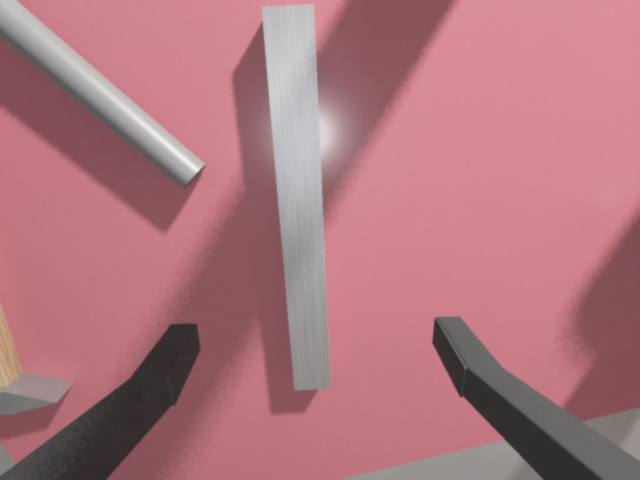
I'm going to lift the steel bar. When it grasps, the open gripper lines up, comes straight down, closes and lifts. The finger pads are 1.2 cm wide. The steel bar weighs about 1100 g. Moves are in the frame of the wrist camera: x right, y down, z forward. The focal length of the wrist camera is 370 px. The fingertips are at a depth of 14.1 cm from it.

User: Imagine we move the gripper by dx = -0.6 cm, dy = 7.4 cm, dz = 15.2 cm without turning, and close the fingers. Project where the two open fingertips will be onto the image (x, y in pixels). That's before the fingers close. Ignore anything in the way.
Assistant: (254, 380) and (367, 377)

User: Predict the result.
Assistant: It swings in the fingers, since they grip too far from its center of mass.

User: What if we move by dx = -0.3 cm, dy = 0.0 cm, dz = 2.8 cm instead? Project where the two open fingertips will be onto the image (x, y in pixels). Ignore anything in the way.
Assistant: (211, 320) and (407, 315)

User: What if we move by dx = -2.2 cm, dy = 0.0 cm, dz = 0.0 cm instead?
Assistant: (140, 336) and (375, 330)
